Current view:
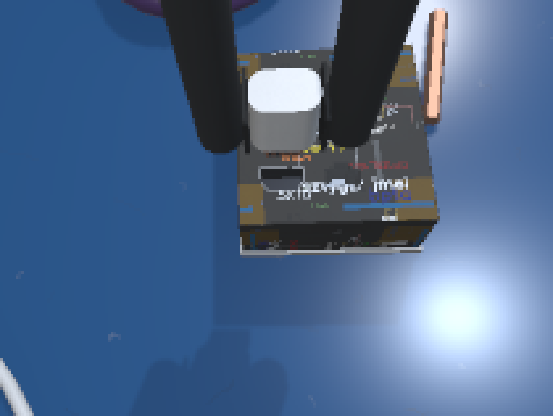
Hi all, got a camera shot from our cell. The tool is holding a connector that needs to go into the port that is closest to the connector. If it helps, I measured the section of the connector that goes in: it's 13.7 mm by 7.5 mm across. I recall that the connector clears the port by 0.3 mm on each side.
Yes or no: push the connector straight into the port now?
Yes. It's lined up and straight, so slide it straight in.

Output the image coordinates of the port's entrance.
(282, 178)

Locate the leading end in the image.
(282, 146)

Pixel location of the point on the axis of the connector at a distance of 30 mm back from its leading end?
(284, 94)

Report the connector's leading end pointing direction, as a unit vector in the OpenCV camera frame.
[0.11, 0.39, 0.91]

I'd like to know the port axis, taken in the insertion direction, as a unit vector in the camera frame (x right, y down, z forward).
[0.11, 0.39, 0.91]

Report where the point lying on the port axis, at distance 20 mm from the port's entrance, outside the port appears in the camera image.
(282, 153)

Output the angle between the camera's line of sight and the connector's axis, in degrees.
27°

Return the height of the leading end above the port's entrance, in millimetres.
25.3 mm

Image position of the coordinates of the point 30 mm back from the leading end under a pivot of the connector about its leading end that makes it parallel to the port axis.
(284, 94)

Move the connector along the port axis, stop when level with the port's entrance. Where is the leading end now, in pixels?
(282, 178)

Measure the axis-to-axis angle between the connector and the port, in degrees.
0°
